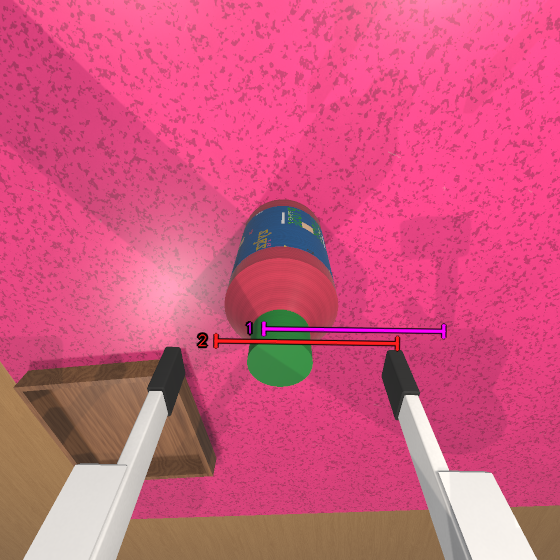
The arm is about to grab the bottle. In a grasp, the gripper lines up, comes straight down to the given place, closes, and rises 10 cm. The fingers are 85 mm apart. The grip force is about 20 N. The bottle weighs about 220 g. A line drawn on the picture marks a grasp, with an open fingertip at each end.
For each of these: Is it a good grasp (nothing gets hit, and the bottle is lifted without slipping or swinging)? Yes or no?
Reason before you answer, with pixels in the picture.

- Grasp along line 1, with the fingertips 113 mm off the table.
Open fingertips: (263, 328) and (443, 331)
Way in: a finger hits the bottle at (260, 371).
Answer: No
